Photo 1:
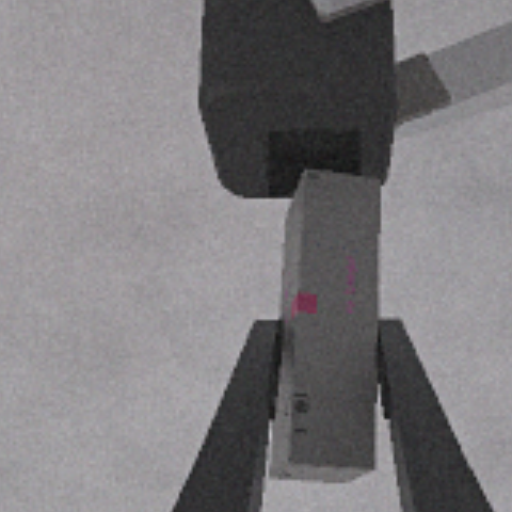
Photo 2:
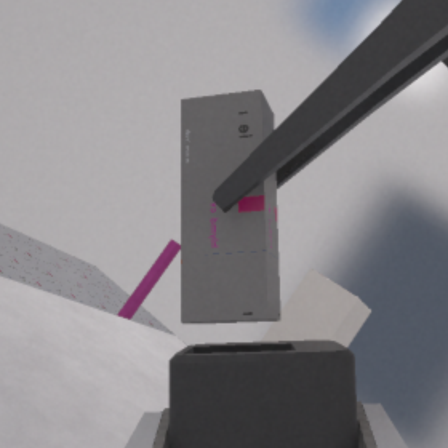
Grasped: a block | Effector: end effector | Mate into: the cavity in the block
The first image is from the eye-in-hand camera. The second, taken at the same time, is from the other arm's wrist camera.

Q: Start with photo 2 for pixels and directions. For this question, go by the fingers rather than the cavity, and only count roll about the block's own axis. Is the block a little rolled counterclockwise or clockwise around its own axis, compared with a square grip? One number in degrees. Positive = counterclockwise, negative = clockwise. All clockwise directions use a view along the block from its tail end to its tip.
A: -13
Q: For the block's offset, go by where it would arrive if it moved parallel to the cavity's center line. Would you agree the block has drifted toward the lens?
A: Yes
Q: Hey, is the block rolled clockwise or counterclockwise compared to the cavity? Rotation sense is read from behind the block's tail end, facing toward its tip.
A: clockwise
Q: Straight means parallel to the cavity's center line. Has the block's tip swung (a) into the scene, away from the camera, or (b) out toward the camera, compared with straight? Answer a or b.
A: b
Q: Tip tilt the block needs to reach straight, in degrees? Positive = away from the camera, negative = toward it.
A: +3°
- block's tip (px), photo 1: (331, 196)
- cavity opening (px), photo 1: (314, 164)
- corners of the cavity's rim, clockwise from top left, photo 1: (259, 131), (365, 128), (361, 192), (269, 194)
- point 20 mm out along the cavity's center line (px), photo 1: (315, 250)
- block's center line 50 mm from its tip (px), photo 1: (320, 433)
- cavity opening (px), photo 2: (241, 348)
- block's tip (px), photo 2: (233, 322)
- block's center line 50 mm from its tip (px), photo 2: (229, 133)
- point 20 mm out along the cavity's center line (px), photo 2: (239, 270)
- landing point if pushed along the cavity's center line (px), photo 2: (233, 349)
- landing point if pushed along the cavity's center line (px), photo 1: (330, 168)
